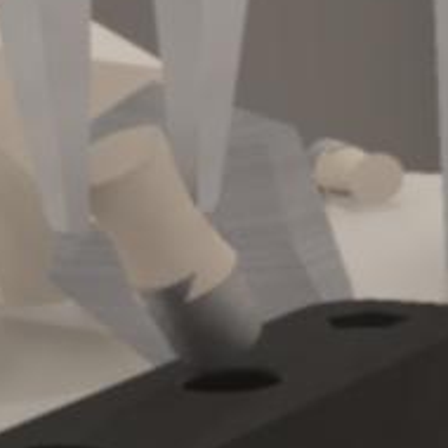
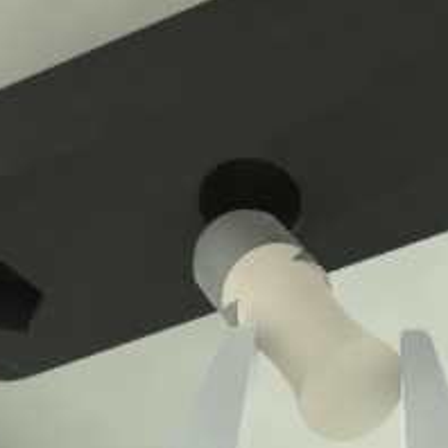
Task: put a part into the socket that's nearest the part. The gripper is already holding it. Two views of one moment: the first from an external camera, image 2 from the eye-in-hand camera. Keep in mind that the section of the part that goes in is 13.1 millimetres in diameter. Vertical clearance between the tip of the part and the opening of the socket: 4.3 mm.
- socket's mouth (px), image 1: (231, 379)
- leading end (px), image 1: (225, 342)
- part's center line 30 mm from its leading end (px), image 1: (117, 164)
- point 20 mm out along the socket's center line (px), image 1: (224, 231)
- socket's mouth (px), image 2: (249, 205)
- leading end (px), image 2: (233, 246)
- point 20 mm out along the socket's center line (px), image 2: (234, 297)
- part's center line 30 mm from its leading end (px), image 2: (347, 383)
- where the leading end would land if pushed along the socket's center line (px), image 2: (236, 228)
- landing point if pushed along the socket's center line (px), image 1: (226, 373)
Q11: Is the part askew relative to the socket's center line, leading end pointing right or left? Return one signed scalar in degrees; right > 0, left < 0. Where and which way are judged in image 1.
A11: 25
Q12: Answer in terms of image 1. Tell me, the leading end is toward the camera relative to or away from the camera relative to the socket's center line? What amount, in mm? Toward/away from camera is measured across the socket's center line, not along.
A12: away, 4.0 mm
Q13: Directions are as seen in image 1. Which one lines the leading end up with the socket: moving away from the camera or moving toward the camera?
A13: toward
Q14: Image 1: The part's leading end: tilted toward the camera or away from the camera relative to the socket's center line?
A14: away
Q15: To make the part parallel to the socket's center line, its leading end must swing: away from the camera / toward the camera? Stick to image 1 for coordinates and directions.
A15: toward
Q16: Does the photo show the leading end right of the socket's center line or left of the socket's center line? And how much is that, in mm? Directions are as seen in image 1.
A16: left, 0.6 mm
